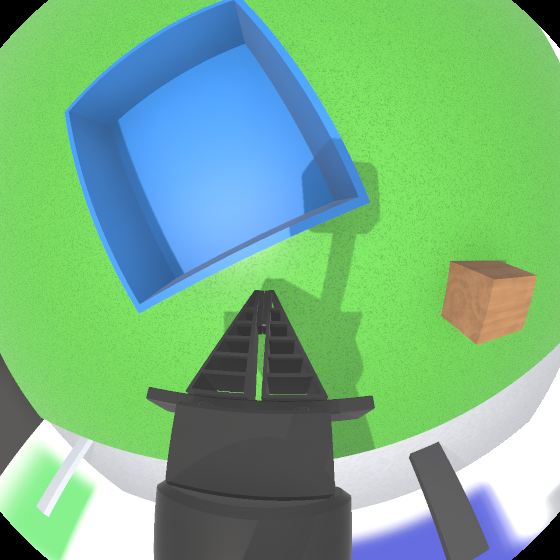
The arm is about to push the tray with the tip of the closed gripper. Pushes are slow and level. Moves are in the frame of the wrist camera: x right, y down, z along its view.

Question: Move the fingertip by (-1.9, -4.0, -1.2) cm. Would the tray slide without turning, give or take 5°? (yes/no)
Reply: yes

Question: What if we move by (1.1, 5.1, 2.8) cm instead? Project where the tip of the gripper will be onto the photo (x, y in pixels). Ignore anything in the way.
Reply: (283, 361)

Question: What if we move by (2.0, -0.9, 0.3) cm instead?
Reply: (299, 279)
